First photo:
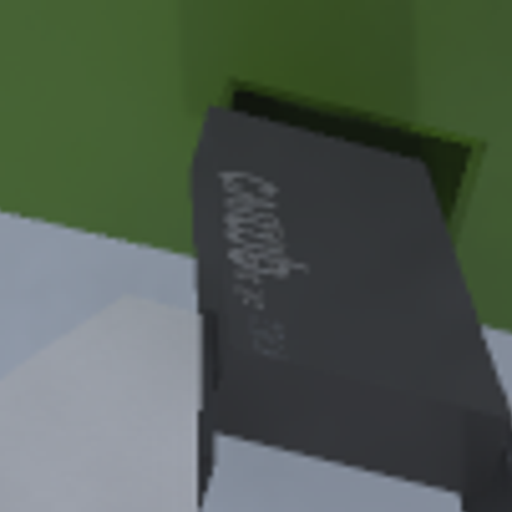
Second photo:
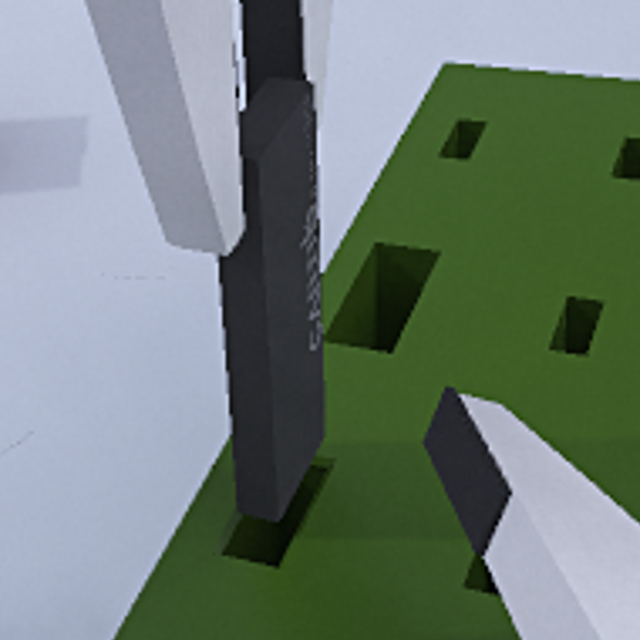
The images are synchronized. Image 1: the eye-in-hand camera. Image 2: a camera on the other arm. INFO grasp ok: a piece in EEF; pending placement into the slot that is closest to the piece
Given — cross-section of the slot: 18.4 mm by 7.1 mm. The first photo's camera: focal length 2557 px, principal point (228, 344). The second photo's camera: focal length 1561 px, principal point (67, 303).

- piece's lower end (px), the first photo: (306, 166)
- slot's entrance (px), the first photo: (342, 164)
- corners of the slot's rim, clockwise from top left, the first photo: (235, 90), (474, 149), (447, 236), (211, 179)
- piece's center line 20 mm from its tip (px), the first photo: (324, 254)
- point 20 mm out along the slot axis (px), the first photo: (359, 252)
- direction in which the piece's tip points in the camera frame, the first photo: [-0.03, -0.36, 0.93]
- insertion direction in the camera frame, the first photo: [-0.01, -0.36, 0.93]
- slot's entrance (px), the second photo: (275, 504)
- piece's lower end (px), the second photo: (282, 472)
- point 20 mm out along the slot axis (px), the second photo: (267, 373)
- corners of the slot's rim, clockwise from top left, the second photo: (273, 451), (327, 462), (278, 562), (220, 549)
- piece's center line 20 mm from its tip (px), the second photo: (275, 341)
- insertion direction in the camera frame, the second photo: [0.12, 0.82, 0.56]
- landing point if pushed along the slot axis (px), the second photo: (283, 489)
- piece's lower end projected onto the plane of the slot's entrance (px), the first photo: (305, 155)
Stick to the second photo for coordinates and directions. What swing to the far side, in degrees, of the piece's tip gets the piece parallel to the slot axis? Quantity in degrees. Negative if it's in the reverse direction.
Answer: -1
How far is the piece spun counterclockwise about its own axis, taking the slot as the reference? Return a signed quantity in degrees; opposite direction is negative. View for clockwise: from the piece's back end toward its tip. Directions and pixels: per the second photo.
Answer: -1
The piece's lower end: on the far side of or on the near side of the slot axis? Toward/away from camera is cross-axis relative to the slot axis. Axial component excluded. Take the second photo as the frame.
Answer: far side
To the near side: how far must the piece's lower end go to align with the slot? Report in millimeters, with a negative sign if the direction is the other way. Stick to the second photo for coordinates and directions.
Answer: 2.7
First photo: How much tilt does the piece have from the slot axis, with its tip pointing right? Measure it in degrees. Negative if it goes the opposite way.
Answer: -1
